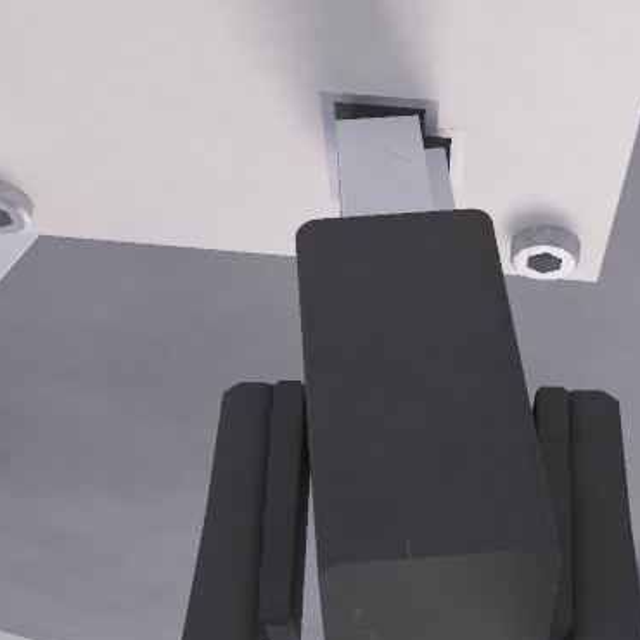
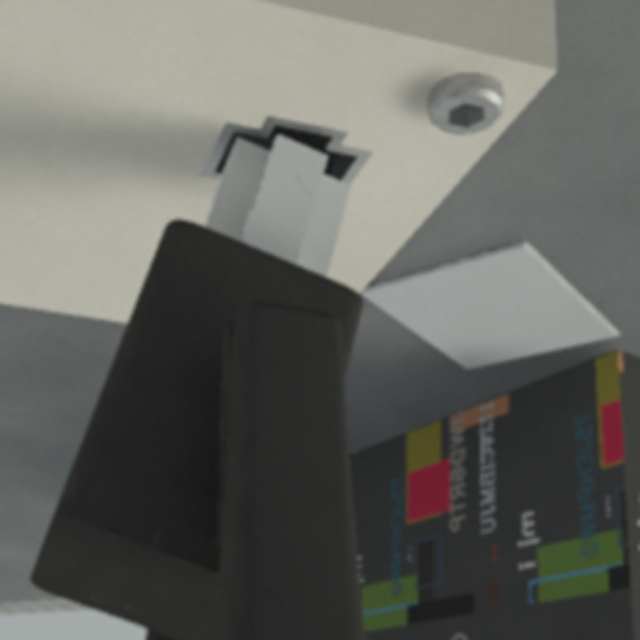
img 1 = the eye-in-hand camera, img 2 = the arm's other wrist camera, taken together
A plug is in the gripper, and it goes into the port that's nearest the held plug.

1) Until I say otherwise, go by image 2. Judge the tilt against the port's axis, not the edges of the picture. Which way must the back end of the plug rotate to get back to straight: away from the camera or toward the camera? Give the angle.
Away from the camera, 15°
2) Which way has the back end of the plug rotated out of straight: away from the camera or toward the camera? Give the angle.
Toward the camera, 15°
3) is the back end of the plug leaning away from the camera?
no
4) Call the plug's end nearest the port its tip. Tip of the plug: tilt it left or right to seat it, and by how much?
Left by 11°
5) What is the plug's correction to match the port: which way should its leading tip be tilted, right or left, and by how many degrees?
Left, 11 degrees
